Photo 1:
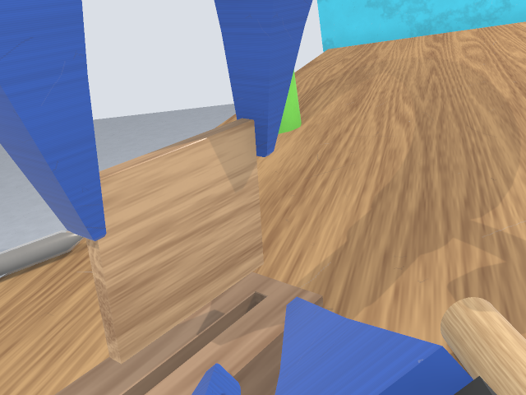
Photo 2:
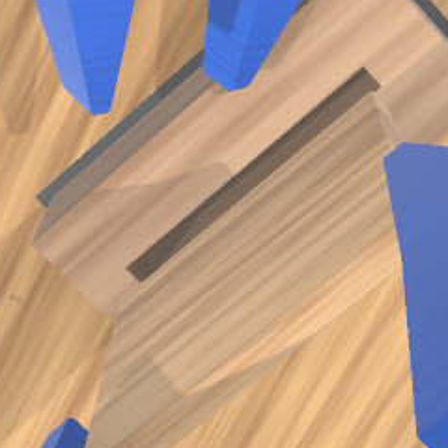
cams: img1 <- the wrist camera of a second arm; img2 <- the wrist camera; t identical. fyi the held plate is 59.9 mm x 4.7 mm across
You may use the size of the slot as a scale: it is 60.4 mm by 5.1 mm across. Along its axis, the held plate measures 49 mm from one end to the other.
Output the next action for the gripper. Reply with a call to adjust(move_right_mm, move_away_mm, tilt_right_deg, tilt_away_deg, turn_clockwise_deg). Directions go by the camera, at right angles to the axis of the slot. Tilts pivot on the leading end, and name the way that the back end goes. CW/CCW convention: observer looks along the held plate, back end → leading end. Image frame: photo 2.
adjust(0.1, 0.1, 1, 0, 0)
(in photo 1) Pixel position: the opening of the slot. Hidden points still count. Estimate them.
(200, 340)
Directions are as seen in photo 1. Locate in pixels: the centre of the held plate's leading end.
(196, 305)
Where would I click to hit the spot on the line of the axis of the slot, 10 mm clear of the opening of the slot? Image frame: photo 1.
(197, 313)
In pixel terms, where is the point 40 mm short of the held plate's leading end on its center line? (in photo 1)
(180, 178)
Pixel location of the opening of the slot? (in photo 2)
(250, 180)
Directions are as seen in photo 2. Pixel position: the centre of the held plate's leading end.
(250, 207)
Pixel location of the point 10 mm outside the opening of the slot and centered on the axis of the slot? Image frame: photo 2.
(251, 201)
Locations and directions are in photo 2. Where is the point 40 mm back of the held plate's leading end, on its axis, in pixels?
(250, 329)
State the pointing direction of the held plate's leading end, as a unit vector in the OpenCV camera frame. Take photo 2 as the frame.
[0.01, -0.27, 0.96]
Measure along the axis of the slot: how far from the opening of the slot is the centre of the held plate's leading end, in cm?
1.28 cm
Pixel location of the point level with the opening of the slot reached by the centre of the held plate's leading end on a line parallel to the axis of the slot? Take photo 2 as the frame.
(250, 179)
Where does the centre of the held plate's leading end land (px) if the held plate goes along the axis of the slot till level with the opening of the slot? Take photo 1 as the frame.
(201, 341)
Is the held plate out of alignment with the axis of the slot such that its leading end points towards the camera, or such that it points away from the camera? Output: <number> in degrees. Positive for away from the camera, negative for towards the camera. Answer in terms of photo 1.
-0.4
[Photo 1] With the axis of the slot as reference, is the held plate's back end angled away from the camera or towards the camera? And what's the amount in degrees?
away, 0.4°
